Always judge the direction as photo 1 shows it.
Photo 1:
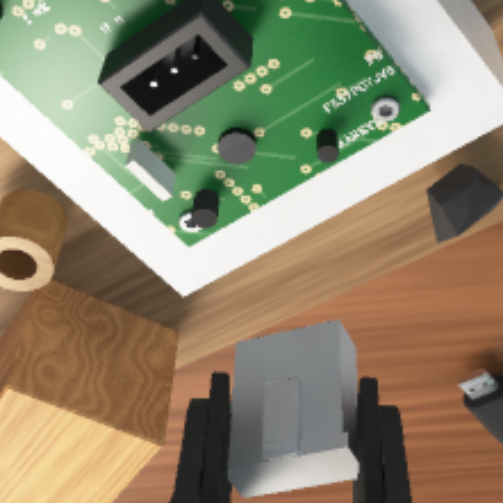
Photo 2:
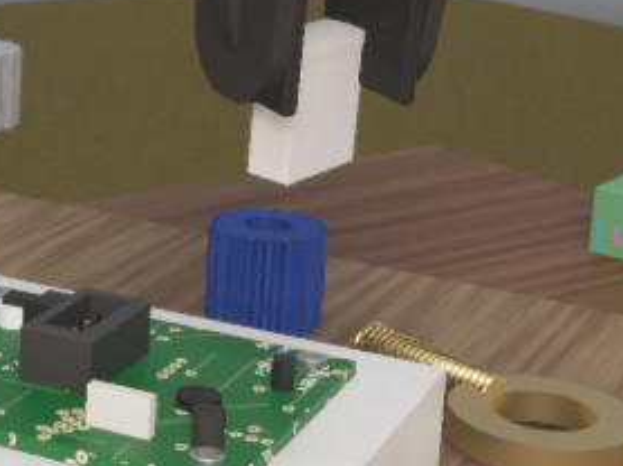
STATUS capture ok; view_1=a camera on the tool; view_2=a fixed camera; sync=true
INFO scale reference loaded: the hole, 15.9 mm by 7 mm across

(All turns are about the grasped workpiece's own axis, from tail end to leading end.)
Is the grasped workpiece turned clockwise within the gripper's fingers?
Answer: no
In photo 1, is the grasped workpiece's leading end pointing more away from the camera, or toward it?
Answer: away
